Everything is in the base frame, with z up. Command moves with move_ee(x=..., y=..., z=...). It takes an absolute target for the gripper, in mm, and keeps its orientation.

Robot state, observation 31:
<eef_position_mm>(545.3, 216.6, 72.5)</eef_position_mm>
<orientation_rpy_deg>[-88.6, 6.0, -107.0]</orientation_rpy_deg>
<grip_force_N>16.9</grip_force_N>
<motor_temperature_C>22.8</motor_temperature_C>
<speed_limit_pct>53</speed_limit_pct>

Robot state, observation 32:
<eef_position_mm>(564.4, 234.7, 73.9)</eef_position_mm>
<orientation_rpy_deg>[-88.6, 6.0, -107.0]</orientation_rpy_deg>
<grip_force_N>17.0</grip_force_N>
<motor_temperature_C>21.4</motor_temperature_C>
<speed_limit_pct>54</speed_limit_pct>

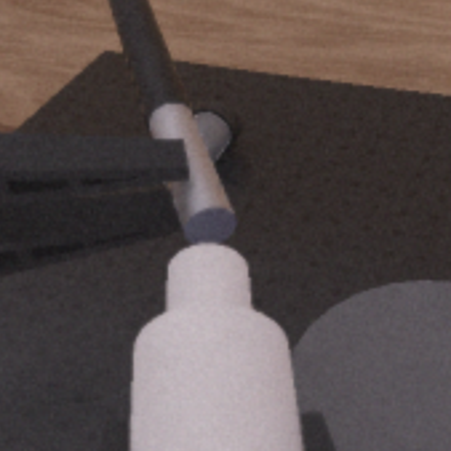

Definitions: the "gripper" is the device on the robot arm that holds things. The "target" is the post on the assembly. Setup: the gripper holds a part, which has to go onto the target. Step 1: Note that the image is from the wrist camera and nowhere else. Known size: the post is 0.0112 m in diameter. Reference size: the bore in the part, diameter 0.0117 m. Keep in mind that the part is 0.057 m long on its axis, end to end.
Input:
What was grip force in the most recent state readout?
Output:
17.0 N
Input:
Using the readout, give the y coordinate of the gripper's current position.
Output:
234.7
